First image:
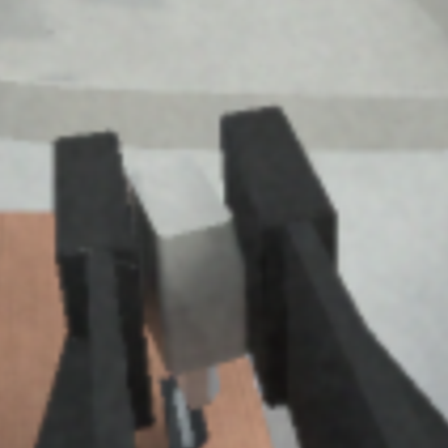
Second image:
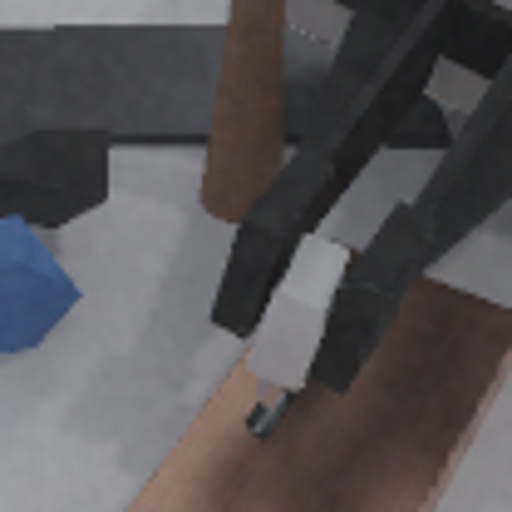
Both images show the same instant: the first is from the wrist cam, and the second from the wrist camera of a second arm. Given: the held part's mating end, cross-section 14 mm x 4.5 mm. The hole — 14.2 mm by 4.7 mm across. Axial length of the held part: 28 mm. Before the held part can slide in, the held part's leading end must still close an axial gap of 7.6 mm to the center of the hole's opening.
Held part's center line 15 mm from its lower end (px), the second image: (295, 322)
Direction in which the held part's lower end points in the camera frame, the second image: [-0.14, 0.56, 0.82]
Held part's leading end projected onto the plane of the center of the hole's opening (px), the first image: (184, 413)
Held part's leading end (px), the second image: (274, 379)
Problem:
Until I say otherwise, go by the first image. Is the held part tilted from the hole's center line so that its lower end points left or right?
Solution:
Right
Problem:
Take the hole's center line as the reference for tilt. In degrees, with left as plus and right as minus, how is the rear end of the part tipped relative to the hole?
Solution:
+10°
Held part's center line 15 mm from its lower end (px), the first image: (184, 282)
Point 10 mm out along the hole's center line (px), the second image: (275, 369)
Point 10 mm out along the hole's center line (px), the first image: (193, 359)
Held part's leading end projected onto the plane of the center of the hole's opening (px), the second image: (270, 409)
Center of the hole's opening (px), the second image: (269, 409)
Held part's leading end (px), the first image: (191, 372)
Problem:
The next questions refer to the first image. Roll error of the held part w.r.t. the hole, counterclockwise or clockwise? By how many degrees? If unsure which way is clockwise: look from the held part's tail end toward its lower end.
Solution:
9 degrees counterclockwise
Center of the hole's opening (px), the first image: (184, 413)
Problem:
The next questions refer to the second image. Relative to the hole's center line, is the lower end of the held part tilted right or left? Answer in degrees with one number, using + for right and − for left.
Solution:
-9
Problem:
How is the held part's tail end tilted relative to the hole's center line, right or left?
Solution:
Right
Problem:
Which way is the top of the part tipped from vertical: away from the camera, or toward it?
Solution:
toward
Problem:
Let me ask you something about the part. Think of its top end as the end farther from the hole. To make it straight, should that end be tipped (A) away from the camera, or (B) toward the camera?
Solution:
A
